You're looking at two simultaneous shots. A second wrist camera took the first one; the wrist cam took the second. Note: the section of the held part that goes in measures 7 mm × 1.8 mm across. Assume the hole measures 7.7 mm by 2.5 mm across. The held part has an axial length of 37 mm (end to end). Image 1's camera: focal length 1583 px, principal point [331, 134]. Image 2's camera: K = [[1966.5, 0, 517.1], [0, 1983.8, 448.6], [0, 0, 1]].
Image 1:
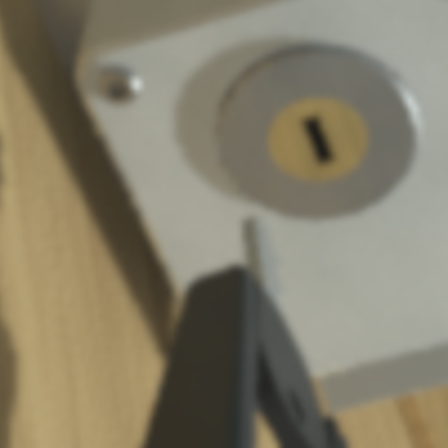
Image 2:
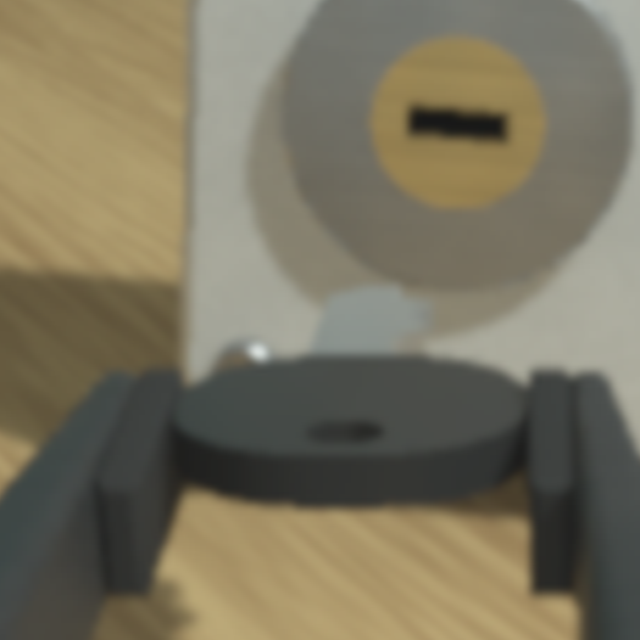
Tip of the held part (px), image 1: [258, 226]
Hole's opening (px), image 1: [318, 140]
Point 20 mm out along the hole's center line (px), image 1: [322, 231]
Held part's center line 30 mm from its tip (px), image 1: [280, 389]
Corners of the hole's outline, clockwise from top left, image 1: [299, 119], [317, 113], [335, 160], [318, 165]
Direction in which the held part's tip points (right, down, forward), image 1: [-0.12, -0.51, 0.85]
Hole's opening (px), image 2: [458, 124]
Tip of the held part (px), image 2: [385, 298]
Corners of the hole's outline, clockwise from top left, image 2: [408, 103], [510, 112], [507, 144], [405, 135]
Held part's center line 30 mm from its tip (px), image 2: [350, 438]
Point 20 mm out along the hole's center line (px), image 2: [449, 200]
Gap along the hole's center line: 20.7 mm
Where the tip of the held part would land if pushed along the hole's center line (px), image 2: [402, 208]
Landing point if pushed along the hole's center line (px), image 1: [259, 131]

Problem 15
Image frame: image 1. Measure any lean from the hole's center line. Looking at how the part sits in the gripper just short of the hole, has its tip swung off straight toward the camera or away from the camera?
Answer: Its tip has swung 2.0° away from the camera.

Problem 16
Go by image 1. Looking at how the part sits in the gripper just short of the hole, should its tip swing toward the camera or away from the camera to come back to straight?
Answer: Its tip should swing 2.0° toward the camera.

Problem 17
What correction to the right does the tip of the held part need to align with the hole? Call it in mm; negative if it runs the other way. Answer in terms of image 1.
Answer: 7.6

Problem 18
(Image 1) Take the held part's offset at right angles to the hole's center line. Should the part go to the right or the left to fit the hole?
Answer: It should go to the right.

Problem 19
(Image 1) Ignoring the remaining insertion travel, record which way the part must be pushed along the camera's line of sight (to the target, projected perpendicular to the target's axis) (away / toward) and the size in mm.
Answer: Away, 1.5 mm

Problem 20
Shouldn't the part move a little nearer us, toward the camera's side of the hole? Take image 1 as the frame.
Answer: No

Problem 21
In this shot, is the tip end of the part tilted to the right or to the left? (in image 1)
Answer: It's tilted to the left.

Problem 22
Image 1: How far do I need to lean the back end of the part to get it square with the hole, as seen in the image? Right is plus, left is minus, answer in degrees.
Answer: -5.0°
